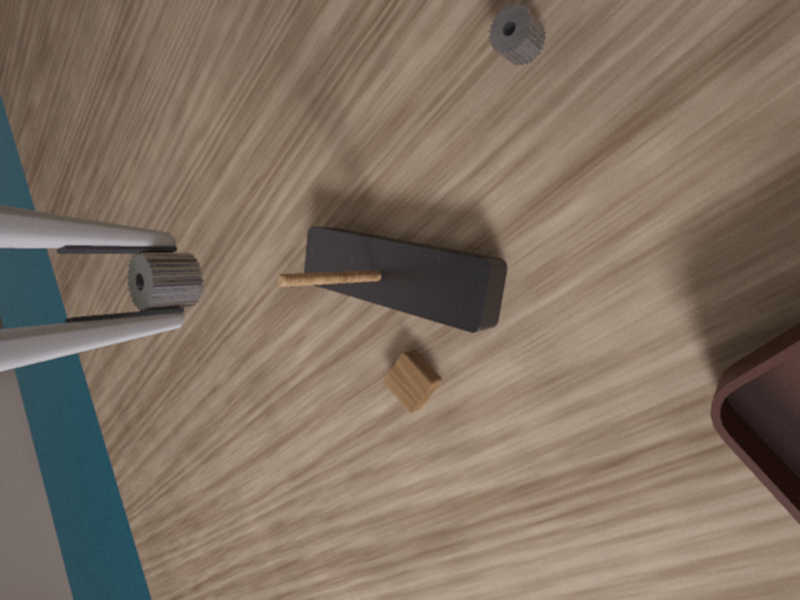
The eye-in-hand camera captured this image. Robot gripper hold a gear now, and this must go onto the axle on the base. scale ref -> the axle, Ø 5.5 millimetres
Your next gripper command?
Shift the gear 2 mm down in the image. Then guide it straight on.
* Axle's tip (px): (280, 280)
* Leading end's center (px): (189, 279)
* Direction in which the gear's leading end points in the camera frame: [0.61, -0.07, 0.79]
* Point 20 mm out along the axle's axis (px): (238, 282)
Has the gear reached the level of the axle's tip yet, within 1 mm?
No
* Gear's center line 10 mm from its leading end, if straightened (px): (160, 281)
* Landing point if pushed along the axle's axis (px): (279, 276)
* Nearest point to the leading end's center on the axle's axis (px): (189, 284)
